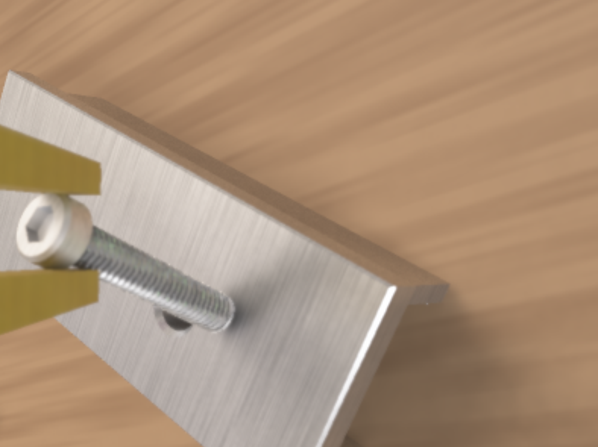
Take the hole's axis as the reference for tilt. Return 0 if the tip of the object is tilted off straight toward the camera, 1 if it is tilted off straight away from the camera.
1
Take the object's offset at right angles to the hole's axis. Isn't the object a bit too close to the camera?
Yes
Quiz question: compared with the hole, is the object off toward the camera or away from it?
Toward it
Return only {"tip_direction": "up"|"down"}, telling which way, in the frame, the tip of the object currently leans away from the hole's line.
{"tip_direction": "down"}
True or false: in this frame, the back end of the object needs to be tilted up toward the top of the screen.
False
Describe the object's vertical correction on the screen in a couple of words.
Move it up
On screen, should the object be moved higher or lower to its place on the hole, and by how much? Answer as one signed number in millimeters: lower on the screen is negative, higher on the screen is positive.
+1.2 mm
